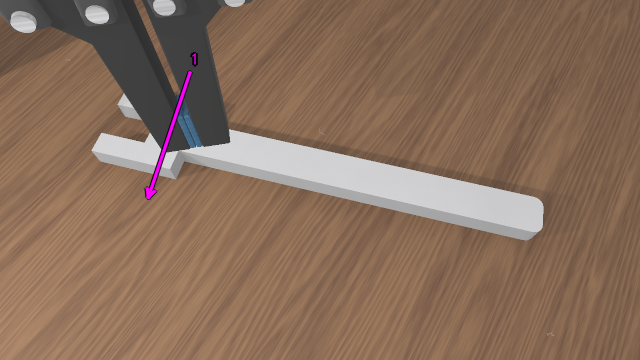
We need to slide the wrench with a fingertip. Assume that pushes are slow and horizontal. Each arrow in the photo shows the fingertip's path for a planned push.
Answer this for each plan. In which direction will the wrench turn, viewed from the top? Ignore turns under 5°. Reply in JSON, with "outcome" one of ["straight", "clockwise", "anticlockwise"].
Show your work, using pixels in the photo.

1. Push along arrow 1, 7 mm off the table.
Center of mass: (295, 165)
Path: (190, 72) to (148, 197)
Looking along the push, its line passes 78 mm right of the center of mass.
Pushing on the right turns it counterclockwise.
Answer: {"outcome": "anticlockwise"}
